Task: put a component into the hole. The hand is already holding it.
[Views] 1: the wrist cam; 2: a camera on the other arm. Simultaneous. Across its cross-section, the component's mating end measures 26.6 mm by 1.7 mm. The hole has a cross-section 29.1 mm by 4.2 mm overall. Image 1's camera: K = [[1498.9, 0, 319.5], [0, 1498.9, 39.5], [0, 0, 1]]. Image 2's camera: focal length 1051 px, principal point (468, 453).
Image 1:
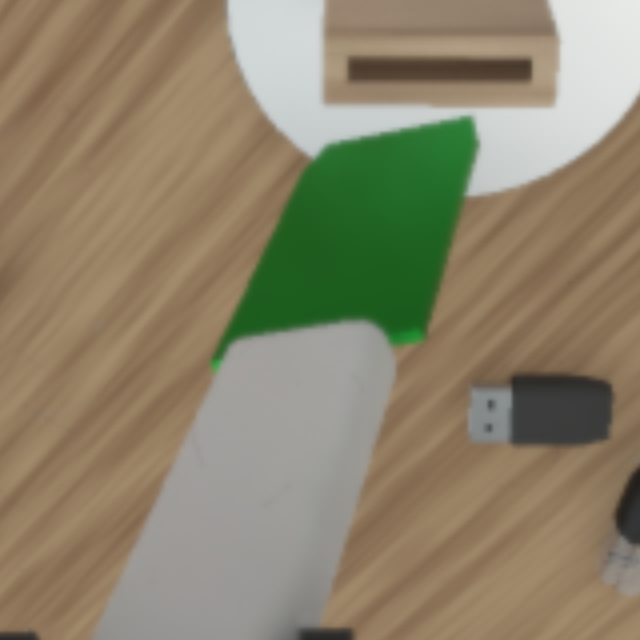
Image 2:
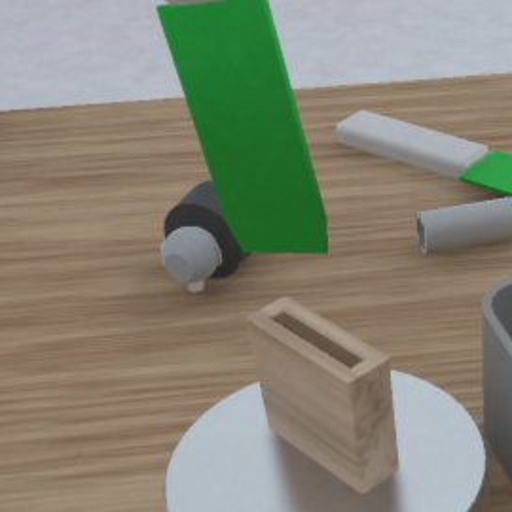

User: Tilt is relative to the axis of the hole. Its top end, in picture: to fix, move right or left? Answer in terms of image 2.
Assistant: right
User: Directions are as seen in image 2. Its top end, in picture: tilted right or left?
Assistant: left
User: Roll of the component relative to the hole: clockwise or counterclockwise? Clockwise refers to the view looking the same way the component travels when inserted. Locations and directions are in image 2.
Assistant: counterclockwise
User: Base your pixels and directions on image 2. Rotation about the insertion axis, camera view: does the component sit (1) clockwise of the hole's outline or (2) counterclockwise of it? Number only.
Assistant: 2
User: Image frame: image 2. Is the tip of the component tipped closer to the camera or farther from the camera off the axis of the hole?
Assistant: closer
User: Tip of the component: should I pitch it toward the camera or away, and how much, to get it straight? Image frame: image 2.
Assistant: Away, 9.9°
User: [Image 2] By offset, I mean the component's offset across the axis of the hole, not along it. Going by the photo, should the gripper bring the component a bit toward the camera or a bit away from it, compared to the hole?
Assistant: A bit toward the camera, 6 mm.
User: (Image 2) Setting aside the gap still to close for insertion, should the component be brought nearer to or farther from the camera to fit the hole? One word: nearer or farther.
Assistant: nearer
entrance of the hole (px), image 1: (440, 71)
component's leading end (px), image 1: (400, 131)
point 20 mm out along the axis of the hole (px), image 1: (447, 132)
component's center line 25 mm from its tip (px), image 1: (365, 221)
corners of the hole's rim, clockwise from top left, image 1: (348, 59), (532, 60), (531, 84), (348, 82)
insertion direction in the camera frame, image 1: [0.02, -0.43, 0.90]
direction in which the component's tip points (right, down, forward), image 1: [0.23, -0.42, 0.88]
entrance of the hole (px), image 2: (315, 337)
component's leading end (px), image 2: (284, 252)
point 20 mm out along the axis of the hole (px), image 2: (304, 263)
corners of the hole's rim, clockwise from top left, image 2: (269, 316), (283, 309), (364, 358), (350, 366)
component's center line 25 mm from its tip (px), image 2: (252, 143)
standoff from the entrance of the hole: 20 mm
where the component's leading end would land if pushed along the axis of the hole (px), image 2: (296, 325)
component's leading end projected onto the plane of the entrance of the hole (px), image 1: (396, 71)
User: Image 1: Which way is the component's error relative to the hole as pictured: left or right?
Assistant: Left
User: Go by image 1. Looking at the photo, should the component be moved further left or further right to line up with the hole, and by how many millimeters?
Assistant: Further right, 7 mm
